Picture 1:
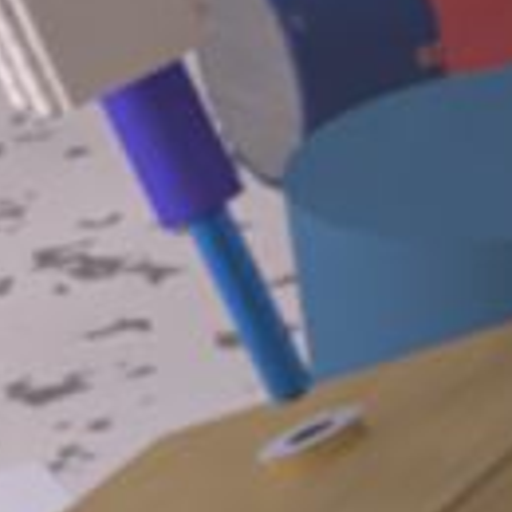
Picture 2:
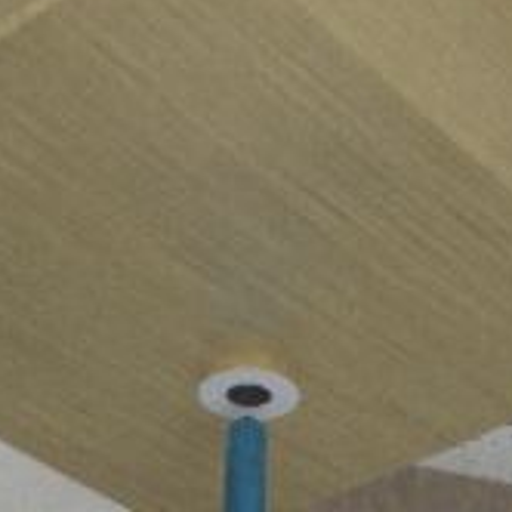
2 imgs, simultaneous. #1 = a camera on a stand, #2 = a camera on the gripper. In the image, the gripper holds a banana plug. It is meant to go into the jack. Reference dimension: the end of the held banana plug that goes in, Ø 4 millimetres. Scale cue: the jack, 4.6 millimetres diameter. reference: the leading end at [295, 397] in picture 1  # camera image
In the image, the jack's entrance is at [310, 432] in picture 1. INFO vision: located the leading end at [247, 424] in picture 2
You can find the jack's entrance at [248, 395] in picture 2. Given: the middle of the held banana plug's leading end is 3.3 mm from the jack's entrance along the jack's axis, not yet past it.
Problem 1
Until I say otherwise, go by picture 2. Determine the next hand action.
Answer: It's lined up and straight, so slide it straight in.
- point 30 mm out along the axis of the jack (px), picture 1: [158, 117]
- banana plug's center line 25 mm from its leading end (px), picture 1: [167, 134]
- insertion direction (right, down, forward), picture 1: [0.43, 0.90, 0.09]
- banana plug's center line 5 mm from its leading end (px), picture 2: [245, 467]
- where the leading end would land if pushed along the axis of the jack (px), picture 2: [248, 396]
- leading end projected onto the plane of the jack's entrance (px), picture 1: [312, 432]
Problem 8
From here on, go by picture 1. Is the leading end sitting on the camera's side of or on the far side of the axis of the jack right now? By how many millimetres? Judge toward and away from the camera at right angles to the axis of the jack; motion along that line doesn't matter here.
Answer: 0 mm
